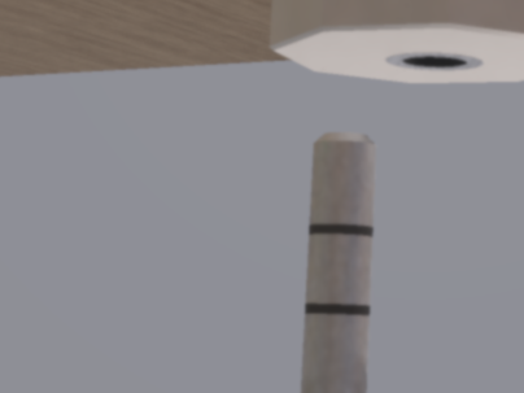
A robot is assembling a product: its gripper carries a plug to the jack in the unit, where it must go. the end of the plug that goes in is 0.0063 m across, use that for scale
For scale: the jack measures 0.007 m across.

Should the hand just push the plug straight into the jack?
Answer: Not yet. Shift the plug 9.0 mm to the right and 8.0 mm further from the camera. Then guide it straight in.
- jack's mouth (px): (434, 61)
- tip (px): (345, 135)
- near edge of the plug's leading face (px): (344, 132)
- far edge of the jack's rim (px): (433, 67)
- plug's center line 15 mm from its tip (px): (338, 288)
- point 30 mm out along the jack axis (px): (426, 352)
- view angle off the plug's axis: 83 deg
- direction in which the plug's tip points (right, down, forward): [0.03, -0.96, 0.28]
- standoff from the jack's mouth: 9.2 mm
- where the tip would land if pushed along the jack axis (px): (349, 44)
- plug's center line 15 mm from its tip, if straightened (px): (338, 288)
